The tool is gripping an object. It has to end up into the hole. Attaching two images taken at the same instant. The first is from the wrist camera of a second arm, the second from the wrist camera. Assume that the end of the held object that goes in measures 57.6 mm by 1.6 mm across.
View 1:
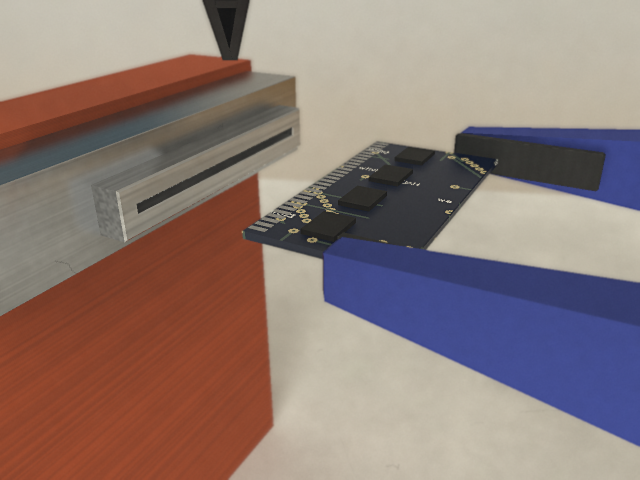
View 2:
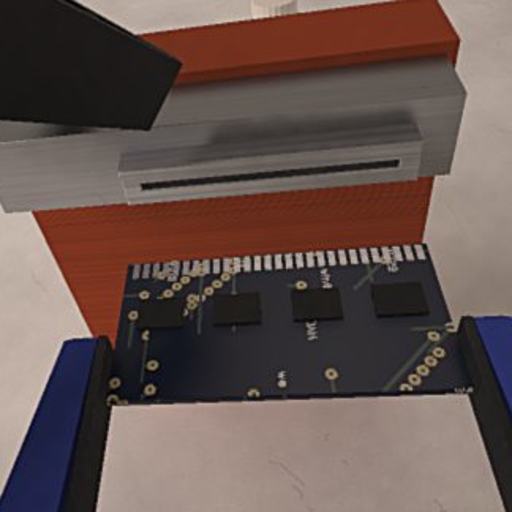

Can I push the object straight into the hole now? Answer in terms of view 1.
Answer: Yes. It's lined up and straight, so slide it straight in.
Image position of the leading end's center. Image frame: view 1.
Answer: (320, 181)
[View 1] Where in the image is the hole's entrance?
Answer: (228, 164)
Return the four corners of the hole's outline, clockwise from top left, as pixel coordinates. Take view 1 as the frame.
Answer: (139, 203), (291, 127), (292, 135), (140, 213)
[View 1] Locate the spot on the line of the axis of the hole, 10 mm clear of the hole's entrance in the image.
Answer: (263, 170)
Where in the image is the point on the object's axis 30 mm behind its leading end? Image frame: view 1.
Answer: (456, 207)
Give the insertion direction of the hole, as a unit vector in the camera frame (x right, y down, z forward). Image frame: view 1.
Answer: [-0.87, -0.21, 0.45]
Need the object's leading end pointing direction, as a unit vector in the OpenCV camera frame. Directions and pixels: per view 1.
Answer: [-0.87, -0.21, 0.45]
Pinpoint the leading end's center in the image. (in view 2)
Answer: (271, 256)
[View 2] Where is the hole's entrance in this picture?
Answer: (266, 176)
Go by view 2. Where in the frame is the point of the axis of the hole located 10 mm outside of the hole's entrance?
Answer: (268, 206)
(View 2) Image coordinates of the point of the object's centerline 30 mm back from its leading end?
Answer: (281, 395)
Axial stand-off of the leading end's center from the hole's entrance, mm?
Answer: 24.8 mm
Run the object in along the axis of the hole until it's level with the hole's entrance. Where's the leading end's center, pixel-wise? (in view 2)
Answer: (266, 175)
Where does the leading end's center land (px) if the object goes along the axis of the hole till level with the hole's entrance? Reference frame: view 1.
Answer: (227, 163)
